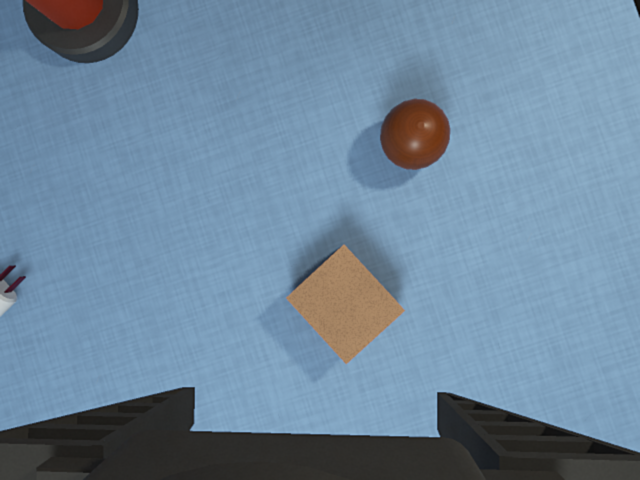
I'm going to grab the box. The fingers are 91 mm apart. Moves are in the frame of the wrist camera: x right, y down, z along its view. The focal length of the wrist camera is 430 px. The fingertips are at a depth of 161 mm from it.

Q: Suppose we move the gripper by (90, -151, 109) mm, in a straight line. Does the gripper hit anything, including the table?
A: No

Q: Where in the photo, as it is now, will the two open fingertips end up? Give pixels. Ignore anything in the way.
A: (386, 101) and (533, 99)
